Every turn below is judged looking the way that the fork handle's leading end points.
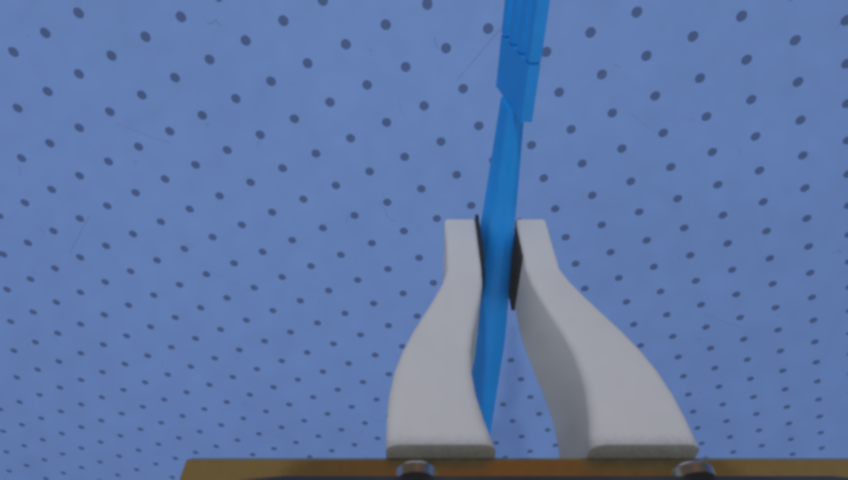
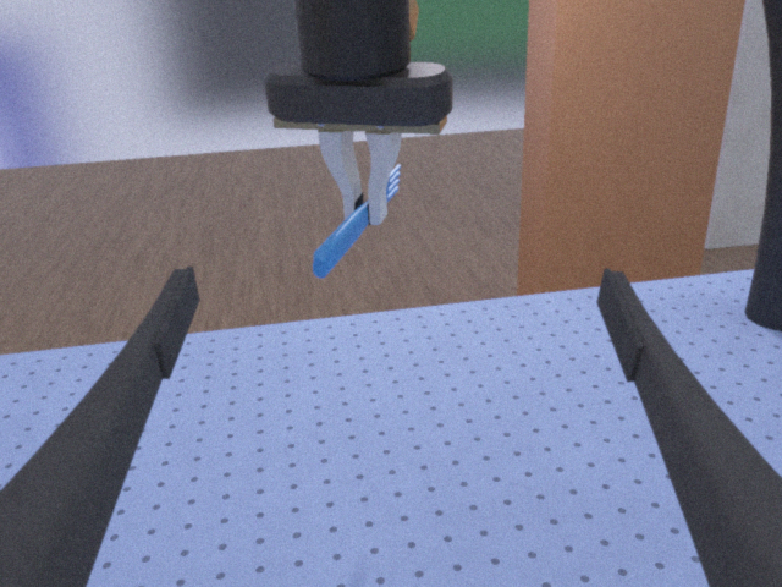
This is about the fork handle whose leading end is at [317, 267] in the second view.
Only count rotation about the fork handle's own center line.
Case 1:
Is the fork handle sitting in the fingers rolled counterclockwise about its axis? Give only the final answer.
Yes
